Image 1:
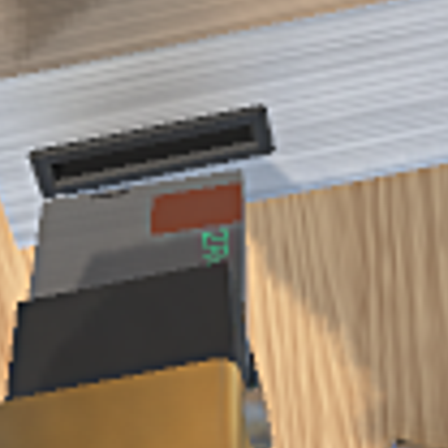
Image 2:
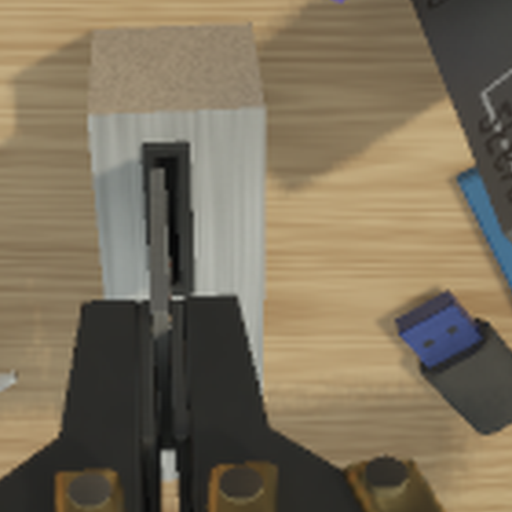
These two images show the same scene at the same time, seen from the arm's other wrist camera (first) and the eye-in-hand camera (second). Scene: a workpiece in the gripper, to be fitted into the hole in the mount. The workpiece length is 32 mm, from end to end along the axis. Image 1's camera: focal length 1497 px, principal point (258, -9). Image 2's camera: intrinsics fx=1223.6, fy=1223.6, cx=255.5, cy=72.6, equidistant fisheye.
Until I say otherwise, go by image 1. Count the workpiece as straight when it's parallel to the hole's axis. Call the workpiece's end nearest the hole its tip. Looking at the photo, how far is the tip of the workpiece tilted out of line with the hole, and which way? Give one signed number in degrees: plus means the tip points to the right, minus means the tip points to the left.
3°
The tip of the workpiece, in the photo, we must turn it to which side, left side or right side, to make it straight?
left
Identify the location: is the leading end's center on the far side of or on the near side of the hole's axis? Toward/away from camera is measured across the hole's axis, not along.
far side
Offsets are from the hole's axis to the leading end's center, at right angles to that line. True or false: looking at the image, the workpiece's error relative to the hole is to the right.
False
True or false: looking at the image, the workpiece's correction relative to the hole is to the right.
True
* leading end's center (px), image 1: (143, 190)
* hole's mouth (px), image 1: (152, 155)
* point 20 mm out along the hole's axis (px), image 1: (156, 268)
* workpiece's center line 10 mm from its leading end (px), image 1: (139, 247)
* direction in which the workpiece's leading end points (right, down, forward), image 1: [-0.02, -0.53, 0.85]
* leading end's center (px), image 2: (160, 237)
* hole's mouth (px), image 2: (169, 225)
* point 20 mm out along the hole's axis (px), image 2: (173, 316)
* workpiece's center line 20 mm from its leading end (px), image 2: (162, 324)
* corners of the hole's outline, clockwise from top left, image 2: (157, 160), (174, 159), (180, 286), (165, 287)
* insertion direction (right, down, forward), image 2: [-0.08, -0.52, 0.85]
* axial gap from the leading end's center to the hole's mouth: 4.5 mm
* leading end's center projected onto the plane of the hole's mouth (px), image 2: (160, 218)
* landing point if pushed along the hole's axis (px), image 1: (143, 166)
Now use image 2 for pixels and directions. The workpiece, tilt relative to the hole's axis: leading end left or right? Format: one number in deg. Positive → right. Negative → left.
0
